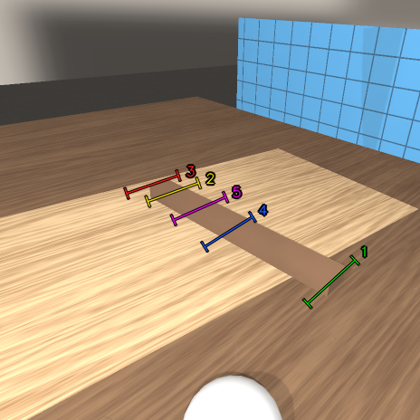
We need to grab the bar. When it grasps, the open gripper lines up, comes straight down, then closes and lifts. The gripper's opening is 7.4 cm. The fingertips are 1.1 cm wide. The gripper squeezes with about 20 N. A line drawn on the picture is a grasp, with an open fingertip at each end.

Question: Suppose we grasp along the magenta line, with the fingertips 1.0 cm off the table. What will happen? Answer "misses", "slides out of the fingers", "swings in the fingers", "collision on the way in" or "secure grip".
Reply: secure grip
